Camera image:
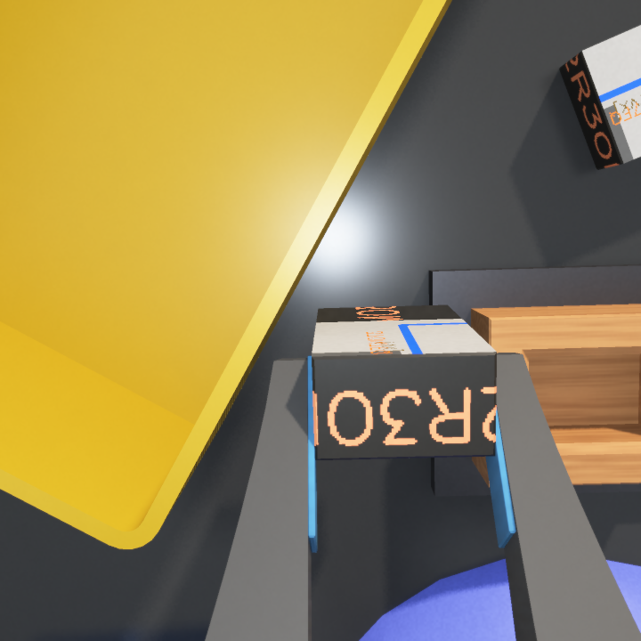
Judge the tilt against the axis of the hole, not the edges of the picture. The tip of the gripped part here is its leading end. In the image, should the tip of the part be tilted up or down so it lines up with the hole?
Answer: down
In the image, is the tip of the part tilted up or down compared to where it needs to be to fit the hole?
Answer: up
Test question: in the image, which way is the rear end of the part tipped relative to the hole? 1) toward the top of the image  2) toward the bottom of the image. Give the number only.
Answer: 2
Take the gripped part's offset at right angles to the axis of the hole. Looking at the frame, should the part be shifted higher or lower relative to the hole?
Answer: Lower
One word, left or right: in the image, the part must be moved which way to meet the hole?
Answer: right
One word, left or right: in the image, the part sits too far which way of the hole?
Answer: left
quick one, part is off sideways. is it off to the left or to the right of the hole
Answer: to the left
